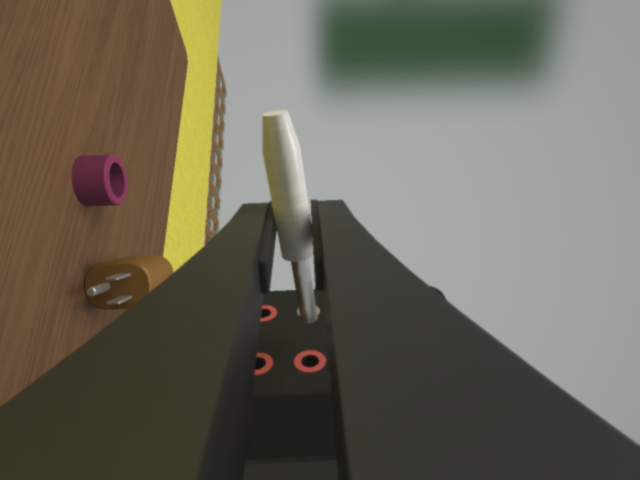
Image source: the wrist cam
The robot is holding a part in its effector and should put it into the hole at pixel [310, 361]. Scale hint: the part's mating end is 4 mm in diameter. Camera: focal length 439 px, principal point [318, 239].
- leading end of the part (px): [309, 320]
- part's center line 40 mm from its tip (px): [282, 154]
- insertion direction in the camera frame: [0.03, 0.90, 0.44]
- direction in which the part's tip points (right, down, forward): [0.13, 0.89, 0.44]
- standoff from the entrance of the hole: 7.6 mm
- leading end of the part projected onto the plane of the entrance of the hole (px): [310, 345]
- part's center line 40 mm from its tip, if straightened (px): [302, 152]
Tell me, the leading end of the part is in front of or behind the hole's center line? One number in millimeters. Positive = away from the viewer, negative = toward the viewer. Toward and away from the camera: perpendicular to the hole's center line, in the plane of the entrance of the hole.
5.4
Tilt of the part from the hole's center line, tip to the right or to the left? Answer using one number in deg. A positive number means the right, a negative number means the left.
6
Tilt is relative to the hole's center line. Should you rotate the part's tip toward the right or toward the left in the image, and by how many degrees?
Toward the left, 6°
